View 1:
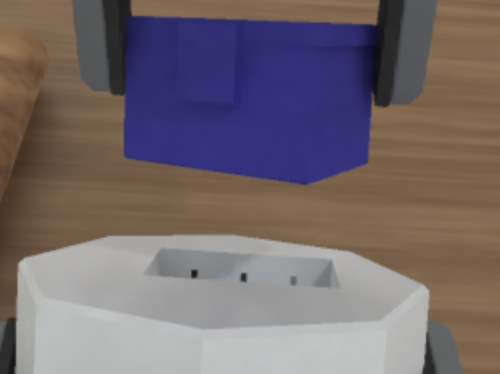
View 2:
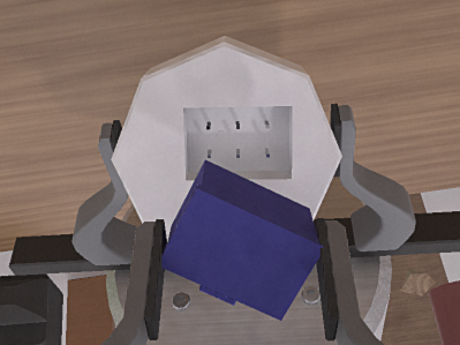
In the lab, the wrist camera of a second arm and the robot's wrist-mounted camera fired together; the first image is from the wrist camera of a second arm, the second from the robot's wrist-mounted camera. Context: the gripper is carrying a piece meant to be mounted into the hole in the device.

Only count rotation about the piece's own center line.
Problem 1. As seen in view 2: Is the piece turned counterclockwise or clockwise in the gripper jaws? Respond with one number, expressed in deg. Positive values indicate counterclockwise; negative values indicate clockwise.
-27.2
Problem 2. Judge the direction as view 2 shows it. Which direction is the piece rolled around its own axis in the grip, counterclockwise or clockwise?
clockwise
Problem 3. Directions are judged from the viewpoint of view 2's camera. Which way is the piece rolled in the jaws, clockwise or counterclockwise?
clockwise
